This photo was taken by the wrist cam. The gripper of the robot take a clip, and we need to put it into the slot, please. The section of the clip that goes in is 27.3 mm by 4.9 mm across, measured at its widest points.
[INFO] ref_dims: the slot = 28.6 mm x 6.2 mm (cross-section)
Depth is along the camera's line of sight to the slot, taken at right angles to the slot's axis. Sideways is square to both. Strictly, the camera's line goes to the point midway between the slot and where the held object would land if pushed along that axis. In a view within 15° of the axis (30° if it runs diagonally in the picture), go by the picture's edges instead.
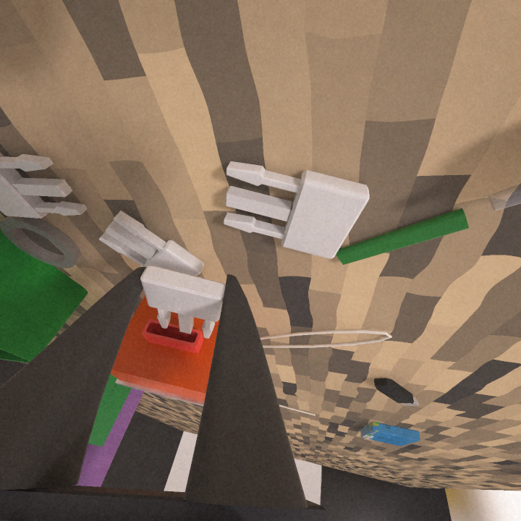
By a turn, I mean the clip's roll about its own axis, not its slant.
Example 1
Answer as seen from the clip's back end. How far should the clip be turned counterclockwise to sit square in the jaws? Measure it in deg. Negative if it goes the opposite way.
6.0

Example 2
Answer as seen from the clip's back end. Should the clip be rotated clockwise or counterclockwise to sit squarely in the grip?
counterclockwise
